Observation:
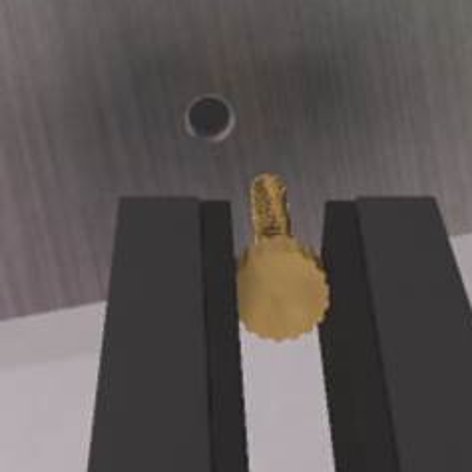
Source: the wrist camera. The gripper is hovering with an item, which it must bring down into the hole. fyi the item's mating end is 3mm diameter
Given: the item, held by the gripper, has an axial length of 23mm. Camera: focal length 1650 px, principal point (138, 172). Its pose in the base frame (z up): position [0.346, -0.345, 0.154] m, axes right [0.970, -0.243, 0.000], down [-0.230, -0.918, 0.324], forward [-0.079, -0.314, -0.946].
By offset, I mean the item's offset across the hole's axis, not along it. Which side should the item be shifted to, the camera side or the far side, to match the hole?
The camera side, 4 mm.

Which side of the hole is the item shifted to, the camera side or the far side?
The far side, 4 mm.

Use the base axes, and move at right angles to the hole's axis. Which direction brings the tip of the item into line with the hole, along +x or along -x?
-x

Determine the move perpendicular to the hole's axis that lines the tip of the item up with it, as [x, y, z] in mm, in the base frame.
[-3.6, 4.6, 0.0]

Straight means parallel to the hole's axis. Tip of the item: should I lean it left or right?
Left.

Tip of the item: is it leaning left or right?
Right.

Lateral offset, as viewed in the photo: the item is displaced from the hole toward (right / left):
Right

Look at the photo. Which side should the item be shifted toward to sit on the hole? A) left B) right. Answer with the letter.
A

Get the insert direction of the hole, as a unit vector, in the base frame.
[0.00, 0.00, -1.00]

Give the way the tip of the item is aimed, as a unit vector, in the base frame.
[0.04, 0.00, -1.00]

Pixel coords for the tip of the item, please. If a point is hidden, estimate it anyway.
(267, 189)

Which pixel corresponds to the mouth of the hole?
(209, 118)

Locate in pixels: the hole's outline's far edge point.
(213, 137)

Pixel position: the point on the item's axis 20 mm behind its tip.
(278, 282)

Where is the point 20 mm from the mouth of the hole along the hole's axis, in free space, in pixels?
(220, 194)

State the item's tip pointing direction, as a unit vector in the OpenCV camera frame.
[0.04, -0.33, 0.94]

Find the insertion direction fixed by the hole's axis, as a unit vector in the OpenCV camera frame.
[0.00, -0.32, 0.95]

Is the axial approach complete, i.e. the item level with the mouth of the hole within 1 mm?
no

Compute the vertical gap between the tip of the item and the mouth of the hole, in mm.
9 mm

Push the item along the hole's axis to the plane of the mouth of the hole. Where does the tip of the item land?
(260, 157)

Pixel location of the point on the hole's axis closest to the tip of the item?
(213, 149)
